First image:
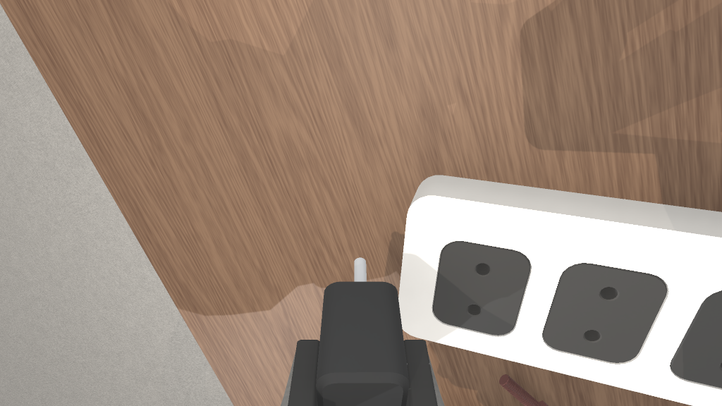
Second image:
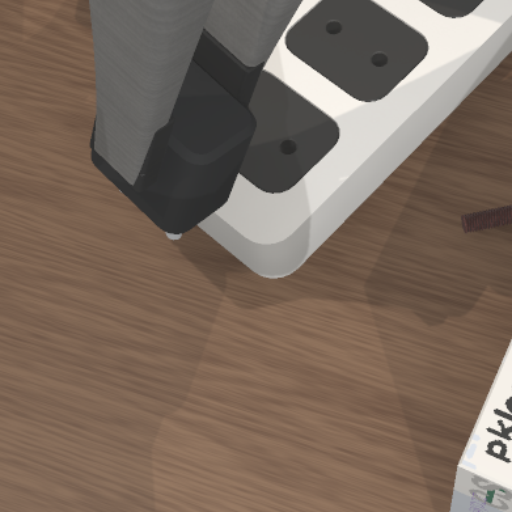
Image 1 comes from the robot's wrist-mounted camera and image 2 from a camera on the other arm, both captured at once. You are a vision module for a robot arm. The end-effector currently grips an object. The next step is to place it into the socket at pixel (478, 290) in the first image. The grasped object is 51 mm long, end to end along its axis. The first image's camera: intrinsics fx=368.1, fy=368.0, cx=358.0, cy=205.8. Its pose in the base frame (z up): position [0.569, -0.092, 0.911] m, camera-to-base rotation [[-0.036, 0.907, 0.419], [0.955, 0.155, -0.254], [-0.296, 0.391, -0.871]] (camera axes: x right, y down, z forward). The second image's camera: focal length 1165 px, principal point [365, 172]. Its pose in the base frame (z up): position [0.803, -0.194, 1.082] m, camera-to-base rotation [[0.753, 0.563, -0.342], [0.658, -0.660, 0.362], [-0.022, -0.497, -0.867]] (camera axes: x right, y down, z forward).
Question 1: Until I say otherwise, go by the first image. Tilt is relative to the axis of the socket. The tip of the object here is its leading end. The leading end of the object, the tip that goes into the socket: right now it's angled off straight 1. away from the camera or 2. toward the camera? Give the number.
2
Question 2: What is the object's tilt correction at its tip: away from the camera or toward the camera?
The tip needs 8.1° away from the camera.
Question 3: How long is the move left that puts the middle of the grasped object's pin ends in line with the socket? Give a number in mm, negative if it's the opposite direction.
-44.0
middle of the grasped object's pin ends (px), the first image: [359, 279]
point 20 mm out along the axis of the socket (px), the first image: [477, 326]
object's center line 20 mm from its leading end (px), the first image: [360, 322]
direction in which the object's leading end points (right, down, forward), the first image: [-0.01, -0.57, 0.82]
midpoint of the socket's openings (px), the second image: [264, 128]
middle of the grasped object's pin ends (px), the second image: [149, 211]
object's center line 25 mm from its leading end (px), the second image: [165, 158]
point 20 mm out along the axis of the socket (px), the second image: [258, 91]
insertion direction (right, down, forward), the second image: [0.02, 0.50, 0.87]
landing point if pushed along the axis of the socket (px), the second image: [155, 227]
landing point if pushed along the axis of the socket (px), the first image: [366, 265]
